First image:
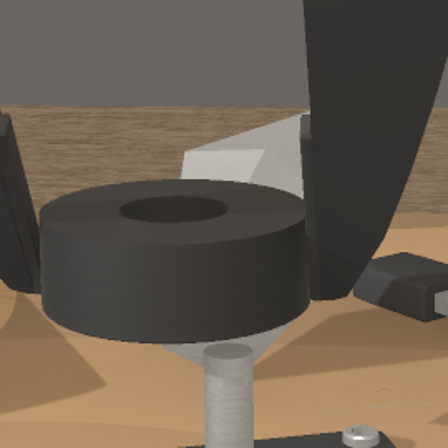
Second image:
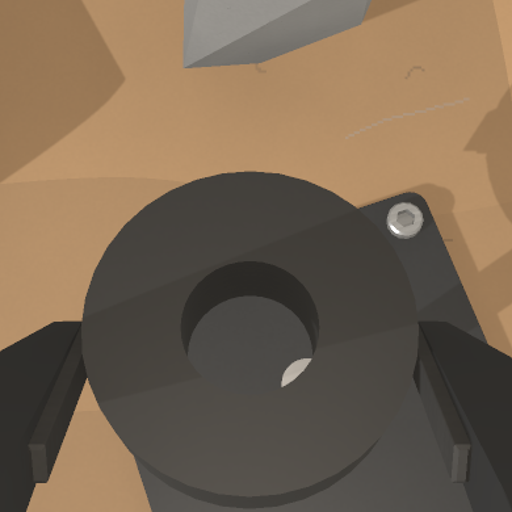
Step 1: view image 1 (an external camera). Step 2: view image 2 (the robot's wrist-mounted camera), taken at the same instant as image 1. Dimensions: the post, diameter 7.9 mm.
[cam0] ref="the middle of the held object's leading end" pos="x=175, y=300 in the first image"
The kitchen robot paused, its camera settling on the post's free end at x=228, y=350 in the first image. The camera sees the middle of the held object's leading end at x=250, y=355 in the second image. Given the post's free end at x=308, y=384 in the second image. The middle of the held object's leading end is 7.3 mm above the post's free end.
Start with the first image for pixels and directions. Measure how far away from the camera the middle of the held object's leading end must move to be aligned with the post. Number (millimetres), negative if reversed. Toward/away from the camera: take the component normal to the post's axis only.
-4
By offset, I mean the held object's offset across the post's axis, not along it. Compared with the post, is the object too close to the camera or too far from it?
Too far
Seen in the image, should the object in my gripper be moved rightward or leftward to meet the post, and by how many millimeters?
Rightward, 8 mm
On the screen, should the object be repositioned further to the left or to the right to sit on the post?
It should be repositioned further to the right.
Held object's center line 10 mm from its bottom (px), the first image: x=174, y=240
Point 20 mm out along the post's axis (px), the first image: x=225, y=229
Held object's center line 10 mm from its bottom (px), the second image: x=250, y=337
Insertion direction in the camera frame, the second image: [0.00, 0.27, 0.96]
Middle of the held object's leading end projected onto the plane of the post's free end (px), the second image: x=250, y=367
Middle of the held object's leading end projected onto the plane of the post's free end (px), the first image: x=176, y=344
